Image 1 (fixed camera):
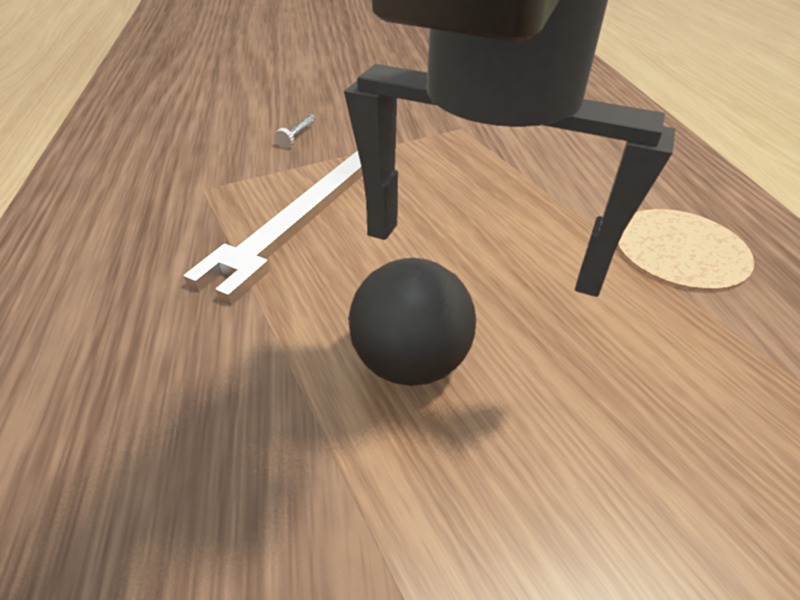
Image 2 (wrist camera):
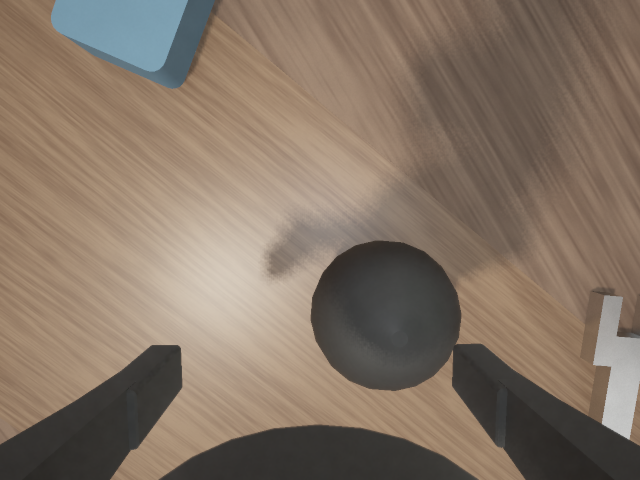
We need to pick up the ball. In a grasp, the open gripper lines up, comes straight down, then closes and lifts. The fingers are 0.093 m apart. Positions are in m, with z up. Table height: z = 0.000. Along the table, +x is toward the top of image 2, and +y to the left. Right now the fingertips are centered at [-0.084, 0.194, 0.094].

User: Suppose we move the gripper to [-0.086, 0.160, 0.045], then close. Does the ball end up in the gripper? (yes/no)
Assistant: yes

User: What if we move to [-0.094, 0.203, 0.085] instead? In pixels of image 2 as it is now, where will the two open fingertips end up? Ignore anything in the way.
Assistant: [168, 380] and [418, 379]

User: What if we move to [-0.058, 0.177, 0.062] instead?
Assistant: [248, 274] and [467, 274]
